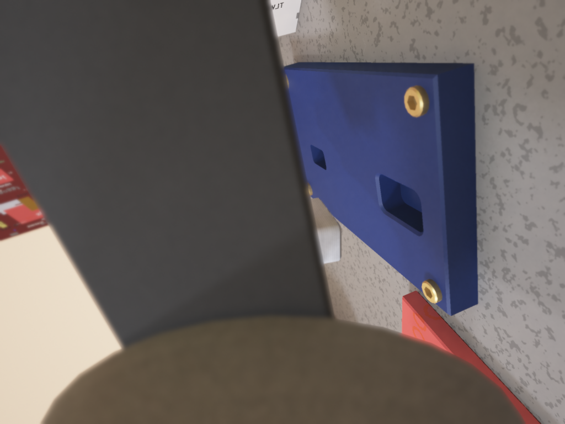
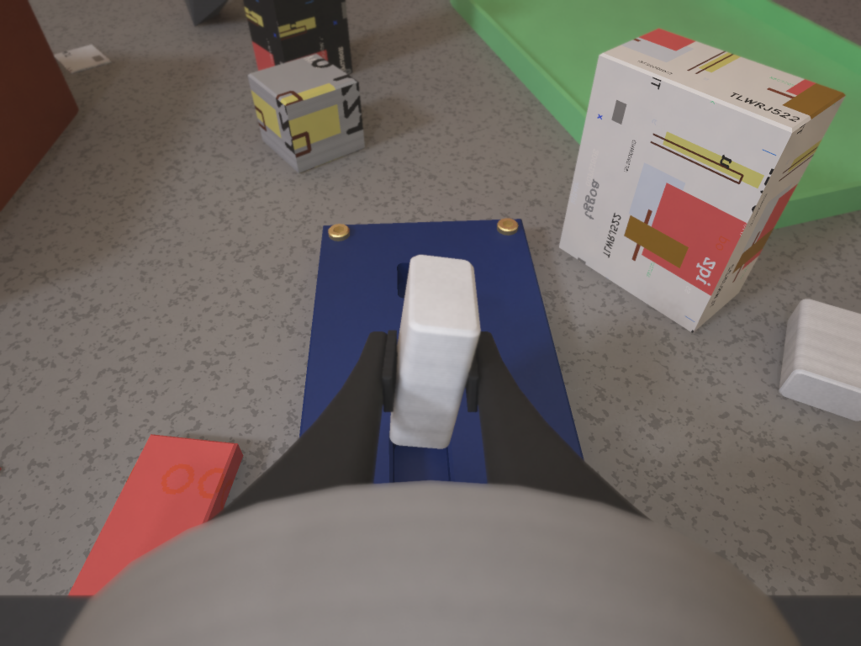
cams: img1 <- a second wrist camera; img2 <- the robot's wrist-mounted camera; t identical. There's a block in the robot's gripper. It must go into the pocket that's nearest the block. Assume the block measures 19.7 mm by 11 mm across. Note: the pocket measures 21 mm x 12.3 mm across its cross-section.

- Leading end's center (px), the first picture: [330, 227]
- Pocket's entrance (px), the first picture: [397, 202]
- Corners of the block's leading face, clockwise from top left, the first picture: [320, 198], [341, 227], [341, 259], [320, 227]
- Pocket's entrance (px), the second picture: [421, 464]
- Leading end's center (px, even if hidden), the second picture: [419, 407]
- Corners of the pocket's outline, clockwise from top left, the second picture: [392, 424], [446, 422], [453, 508], [393, 511]
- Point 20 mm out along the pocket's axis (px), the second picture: [419, 412]
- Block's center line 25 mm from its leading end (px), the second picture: [440, 308]
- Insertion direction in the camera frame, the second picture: [0.00, 0.68, 0.74]
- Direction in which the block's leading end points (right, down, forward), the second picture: [-0.15, 0.75, 0.65]
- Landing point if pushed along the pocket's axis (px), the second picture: [420, 462]
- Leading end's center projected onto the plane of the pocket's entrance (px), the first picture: [396, 202]

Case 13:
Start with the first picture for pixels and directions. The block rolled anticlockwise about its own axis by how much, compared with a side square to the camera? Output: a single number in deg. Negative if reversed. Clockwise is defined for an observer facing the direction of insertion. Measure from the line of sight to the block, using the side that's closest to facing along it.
-30

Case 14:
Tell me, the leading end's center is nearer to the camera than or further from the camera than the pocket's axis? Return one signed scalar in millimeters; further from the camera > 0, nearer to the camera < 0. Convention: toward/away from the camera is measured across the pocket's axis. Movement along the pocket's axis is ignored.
0.5

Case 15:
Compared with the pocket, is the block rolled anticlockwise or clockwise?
Clockwise

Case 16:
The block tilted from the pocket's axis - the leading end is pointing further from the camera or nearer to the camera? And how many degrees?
Nearer, 1°

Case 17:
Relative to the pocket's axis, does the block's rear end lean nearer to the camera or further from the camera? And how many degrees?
Further, 1°

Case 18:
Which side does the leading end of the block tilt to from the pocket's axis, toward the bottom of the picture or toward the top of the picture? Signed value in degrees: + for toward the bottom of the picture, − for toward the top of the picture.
11

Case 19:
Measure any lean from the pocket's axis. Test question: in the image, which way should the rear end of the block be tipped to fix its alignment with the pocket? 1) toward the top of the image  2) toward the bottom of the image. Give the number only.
2
